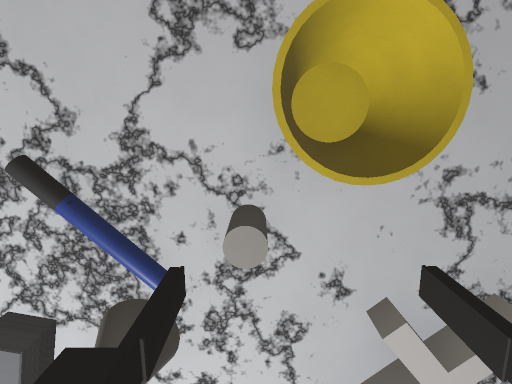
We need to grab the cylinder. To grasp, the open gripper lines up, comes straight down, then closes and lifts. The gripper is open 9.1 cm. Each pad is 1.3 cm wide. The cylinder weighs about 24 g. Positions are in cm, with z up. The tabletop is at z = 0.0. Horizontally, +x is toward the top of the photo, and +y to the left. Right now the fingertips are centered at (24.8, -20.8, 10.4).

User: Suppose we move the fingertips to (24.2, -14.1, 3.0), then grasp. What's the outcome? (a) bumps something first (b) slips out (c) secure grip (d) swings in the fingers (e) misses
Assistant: a

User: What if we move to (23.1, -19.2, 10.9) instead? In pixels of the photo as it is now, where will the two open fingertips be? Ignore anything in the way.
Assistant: (142, 328) and (378, 328)

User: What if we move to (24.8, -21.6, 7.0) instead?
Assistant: (217, 248) and (401, 247)

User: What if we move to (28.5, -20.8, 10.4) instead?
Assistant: (180, 188) and (430, 186)

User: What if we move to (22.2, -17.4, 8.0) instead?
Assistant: (130, 305) and (318, 305)
